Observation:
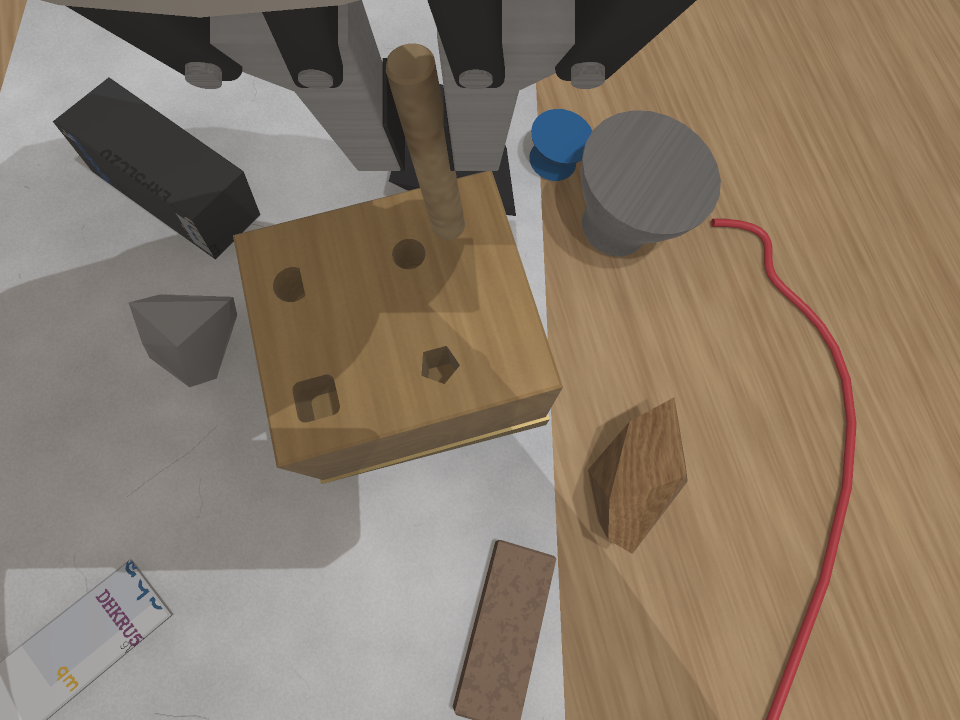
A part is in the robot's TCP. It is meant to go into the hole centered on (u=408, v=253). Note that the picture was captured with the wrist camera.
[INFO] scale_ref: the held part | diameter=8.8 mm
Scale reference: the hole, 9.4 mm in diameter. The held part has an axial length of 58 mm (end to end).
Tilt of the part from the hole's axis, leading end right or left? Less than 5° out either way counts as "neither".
neither

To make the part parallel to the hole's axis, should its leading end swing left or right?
left

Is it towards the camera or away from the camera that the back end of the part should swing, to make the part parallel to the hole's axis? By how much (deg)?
towards, 1°

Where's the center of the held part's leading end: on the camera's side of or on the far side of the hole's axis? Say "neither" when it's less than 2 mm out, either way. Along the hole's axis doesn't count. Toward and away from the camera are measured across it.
neither

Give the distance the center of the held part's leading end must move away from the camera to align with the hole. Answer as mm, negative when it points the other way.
-1.1

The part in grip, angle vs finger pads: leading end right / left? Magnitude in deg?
right, 4°

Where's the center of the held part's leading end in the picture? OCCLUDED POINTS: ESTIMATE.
(448, 226)

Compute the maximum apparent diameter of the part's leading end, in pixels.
28 px

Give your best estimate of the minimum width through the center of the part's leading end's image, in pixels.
25 px

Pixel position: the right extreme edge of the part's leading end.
(462, 223)

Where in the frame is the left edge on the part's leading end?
(435, 229)

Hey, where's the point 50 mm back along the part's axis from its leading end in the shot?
(416, 93)

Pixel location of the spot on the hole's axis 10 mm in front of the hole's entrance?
(404, 237)

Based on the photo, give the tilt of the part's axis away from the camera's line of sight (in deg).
30°

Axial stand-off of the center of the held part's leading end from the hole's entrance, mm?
9.3 mm

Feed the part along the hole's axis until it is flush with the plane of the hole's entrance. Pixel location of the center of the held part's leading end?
(450, 242)
